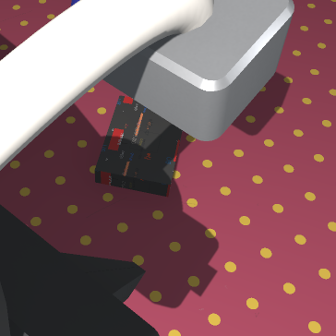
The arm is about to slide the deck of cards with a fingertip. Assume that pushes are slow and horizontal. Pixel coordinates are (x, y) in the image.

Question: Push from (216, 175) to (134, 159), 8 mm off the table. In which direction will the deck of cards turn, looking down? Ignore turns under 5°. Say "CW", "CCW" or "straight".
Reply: CW
